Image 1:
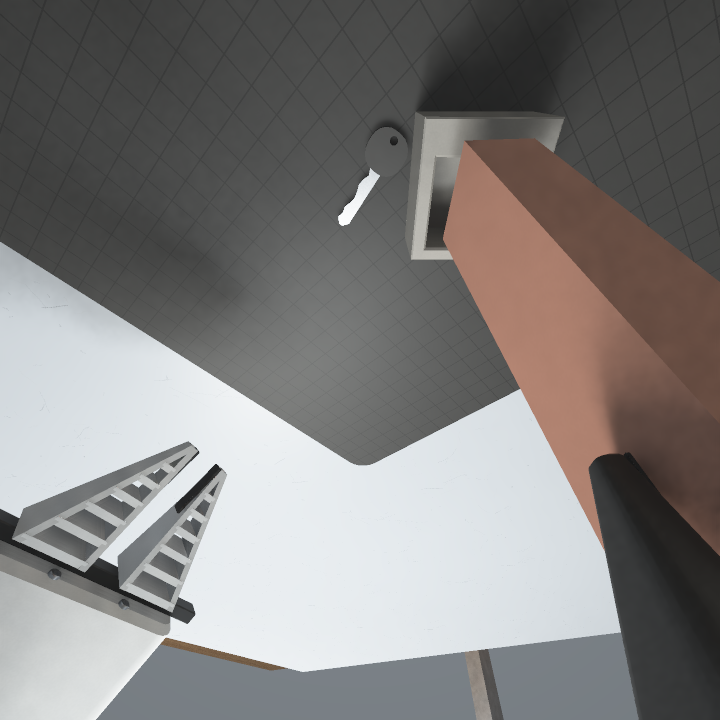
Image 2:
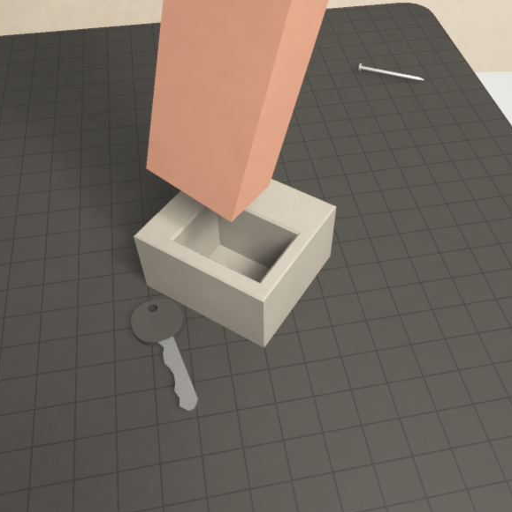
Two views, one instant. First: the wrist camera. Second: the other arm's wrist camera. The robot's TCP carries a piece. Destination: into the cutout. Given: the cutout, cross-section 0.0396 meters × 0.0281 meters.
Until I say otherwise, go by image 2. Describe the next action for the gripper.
Swing the piece's back end 13° to the left, pivoting on its leading end. Move the piece 8.0 mm to the right and 8.1 mm toward the viewer. Then push it straight in.
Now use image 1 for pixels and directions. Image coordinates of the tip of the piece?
(484, 193)
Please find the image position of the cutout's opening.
(461, 206)
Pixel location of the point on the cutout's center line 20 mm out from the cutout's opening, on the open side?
(471, 220)
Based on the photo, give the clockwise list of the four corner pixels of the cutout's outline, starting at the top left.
(437, 157), (502, 157), (481, 248), (425, 248)
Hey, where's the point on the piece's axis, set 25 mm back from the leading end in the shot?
(510, 226)
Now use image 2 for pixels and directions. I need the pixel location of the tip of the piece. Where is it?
(209, 177)
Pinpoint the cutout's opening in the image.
(235, 235)
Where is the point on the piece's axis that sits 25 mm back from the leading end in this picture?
(220, 123)
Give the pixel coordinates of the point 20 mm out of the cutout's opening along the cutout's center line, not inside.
(233, 199)
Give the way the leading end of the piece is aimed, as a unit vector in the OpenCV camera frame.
[-0.25, 0.62, 0.74]
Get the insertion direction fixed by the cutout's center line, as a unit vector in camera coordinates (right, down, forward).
[-0.02, 0.63, 0.78]
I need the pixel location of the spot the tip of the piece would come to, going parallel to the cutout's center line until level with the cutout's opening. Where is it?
(214, 222)
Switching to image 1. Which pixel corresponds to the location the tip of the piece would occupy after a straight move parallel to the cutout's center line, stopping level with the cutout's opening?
(468, 179)
